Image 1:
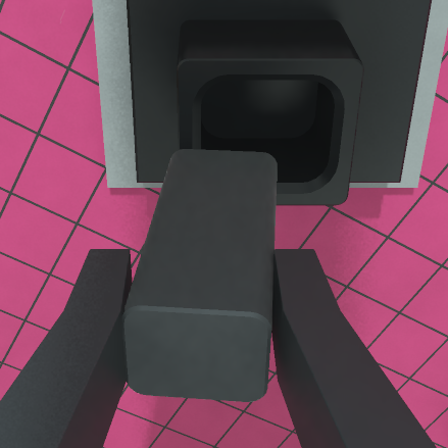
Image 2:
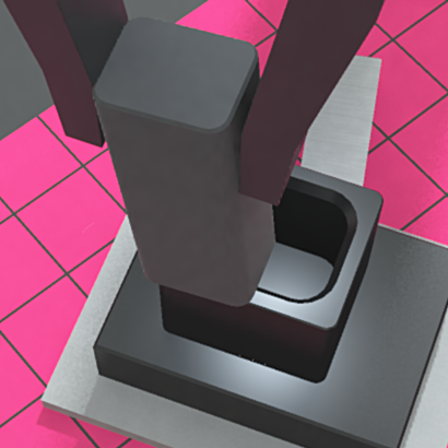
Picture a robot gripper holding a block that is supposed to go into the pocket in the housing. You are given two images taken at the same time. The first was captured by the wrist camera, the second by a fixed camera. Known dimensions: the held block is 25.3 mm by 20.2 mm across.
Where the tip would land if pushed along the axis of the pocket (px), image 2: [209, 262]
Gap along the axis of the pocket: 3 mm
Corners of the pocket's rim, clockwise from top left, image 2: [226, 163], [356, 205], [318, 303], [185, 257]
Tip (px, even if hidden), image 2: [209, 256]
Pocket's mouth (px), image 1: [266, 137]
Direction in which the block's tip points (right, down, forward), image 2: [0.08, 0.41, 0.91]
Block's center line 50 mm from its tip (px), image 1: [203, 311]
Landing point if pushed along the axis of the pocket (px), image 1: [222, 183]
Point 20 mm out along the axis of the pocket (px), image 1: [273, 175]
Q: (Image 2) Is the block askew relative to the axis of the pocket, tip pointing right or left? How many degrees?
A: Right, 5°
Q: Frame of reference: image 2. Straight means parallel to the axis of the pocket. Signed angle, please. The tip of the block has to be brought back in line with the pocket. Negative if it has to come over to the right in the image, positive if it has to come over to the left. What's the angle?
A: 5°
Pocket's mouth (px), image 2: [271, 231]
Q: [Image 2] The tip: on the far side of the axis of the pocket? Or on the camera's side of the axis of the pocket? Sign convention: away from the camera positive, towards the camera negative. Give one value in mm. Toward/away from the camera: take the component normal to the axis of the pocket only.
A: -8
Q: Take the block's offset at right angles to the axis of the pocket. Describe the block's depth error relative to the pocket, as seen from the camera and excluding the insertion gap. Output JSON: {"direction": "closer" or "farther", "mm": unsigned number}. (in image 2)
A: {"direction": "closer", "mm": 8}
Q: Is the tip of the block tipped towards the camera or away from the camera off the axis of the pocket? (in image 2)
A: Towards
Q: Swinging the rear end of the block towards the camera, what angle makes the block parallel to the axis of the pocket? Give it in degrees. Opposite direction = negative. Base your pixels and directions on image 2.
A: 2
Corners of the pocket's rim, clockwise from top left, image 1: [200, 83], [338, 83], [327, 186], [200, 186]
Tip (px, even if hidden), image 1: [223, 188]
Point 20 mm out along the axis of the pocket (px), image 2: [275, 184]
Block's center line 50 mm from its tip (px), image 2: [183, 118]
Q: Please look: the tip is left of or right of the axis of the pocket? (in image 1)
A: Left
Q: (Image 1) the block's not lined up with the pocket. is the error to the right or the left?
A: to the left
